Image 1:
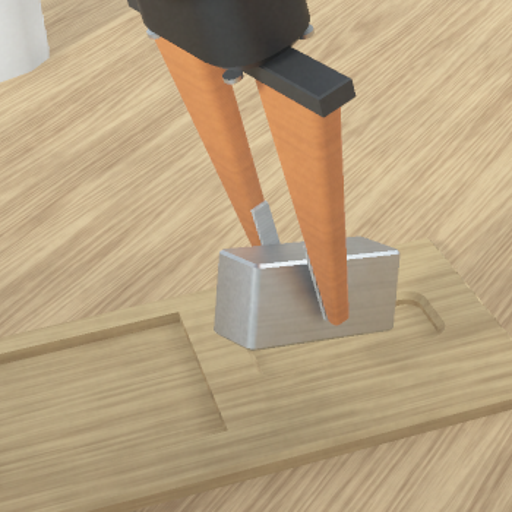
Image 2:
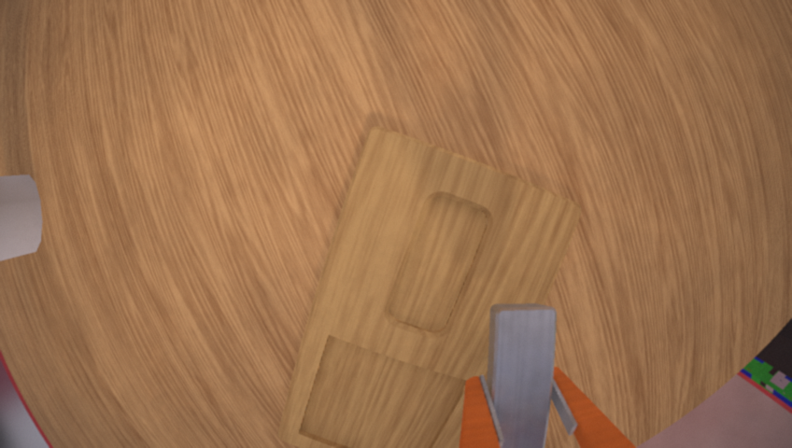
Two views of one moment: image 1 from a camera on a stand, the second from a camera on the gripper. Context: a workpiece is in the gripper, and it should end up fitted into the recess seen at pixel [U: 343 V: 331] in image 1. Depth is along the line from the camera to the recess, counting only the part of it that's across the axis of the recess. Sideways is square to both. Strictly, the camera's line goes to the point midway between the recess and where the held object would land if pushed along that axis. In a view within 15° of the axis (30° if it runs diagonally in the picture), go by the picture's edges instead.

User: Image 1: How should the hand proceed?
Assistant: Swing the workpiece's back end 10° left and 16° to the near side, pivoting on its leading end. Twist it 20° clockwise, as seen from its back end. Move the workpiece 12 mm right and 42 mm to the far side. Then slide it straight in.
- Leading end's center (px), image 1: (305, 331)
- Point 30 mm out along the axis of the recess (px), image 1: (335, 252)
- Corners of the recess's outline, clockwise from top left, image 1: (245, 332), (414, 291), (444, 331), (266, 376)
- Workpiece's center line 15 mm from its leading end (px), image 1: (309, 281)
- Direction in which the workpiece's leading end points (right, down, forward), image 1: [-0.08, 0.98, 0.17]
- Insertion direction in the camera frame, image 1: [0.09, 0.89, 0.44]
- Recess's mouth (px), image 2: (438, 269)
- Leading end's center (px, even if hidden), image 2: (512, 370)
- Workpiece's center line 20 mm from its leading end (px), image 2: (520, 384)
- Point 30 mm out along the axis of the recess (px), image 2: (442, 291)
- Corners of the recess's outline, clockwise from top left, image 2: (432, 192), (492, 214), (441, 338), (385, 319)
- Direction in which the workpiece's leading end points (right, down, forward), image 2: [0.19, 0.18, 0.96]
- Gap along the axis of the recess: 29 mm
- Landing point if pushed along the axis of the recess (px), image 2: (497, 338)
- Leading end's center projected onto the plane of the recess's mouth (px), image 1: (314, 413)
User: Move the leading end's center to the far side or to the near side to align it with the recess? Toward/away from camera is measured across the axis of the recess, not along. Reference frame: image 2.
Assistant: Near side
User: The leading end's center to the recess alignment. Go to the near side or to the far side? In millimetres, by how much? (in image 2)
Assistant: Near side, 42 mm
